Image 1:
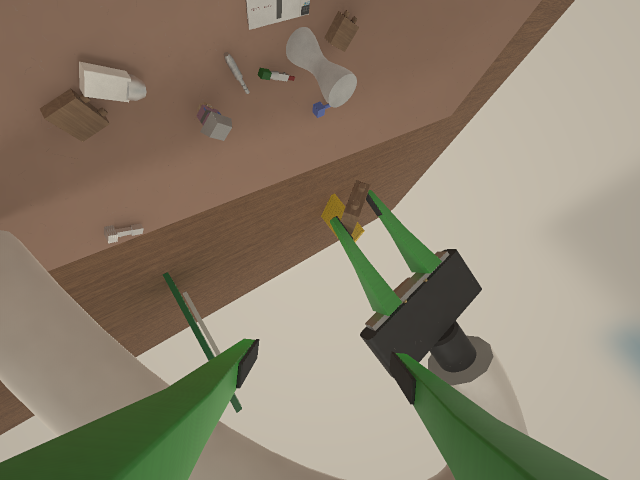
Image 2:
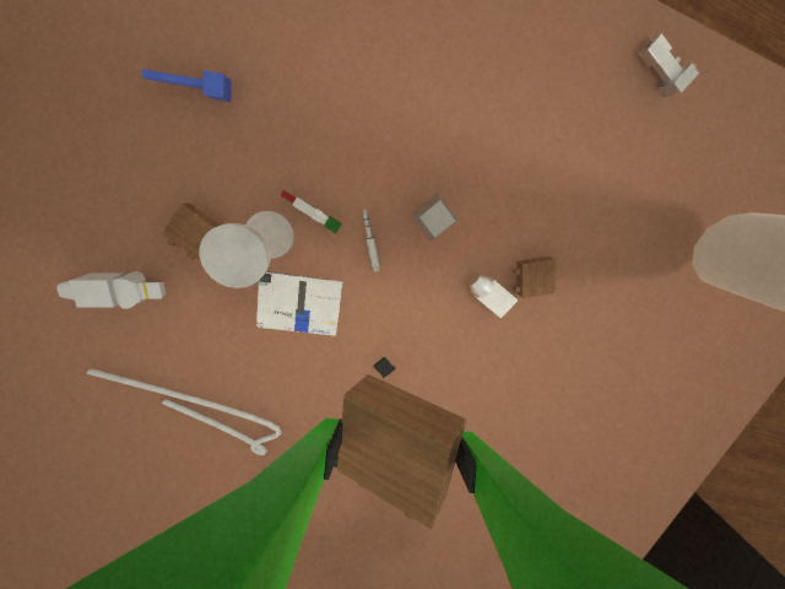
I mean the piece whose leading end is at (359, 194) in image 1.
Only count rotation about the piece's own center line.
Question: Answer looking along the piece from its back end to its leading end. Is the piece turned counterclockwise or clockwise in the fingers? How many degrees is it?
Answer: 27.7 degrees clockwise
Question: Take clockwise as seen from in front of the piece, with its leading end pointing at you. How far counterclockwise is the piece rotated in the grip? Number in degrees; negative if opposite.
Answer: 27.7
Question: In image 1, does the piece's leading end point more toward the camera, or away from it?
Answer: Toward
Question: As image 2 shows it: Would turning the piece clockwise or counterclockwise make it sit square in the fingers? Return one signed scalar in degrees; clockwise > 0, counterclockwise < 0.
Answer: -27.7
